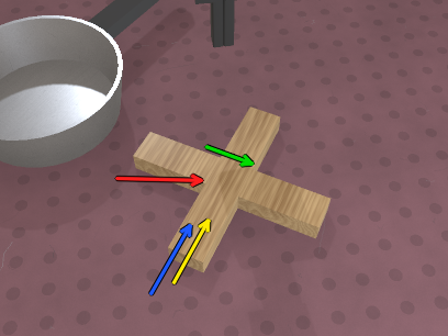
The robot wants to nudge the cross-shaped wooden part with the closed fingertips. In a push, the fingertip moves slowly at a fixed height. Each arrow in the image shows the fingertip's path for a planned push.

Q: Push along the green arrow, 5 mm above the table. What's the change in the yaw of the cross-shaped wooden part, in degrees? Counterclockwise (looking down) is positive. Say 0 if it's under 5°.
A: -20
